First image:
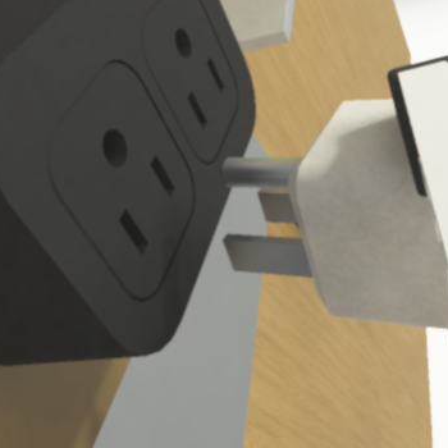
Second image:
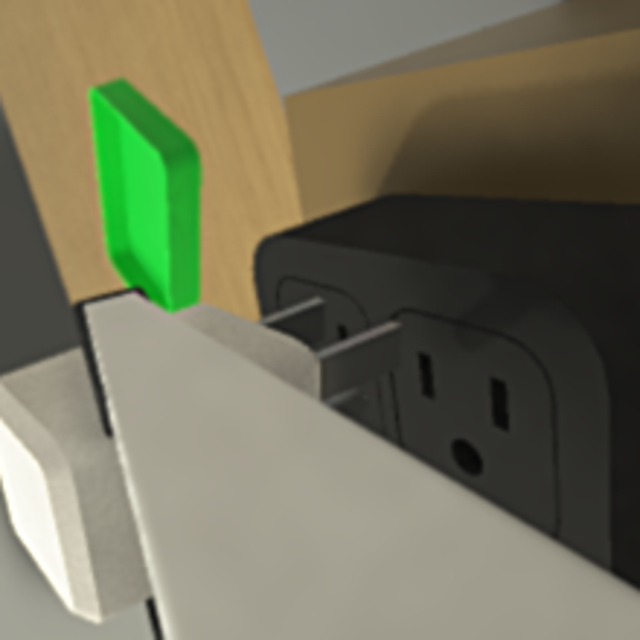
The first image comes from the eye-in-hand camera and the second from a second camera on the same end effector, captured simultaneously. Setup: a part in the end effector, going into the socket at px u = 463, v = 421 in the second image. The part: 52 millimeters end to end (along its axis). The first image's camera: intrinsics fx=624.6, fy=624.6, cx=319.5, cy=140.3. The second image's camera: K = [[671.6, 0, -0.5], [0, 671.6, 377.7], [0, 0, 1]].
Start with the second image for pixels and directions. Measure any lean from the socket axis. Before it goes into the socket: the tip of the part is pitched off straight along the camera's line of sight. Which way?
Away from the lens
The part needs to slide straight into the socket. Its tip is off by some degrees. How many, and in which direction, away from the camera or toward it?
11 degrees, away from the camera.
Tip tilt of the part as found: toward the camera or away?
As found, the tip is tilted 11° away from the camera.
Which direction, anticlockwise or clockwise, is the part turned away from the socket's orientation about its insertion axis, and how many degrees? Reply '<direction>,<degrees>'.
clockwise,7
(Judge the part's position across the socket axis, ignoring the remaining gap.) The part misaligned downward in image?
No
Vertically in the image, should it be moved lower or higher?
Lower
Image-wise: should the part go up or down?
Down
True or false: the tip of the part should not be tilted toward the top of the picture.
True
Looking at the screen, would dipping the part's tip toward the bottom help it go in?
Yes
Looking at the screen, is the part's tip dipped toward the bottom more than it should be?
No
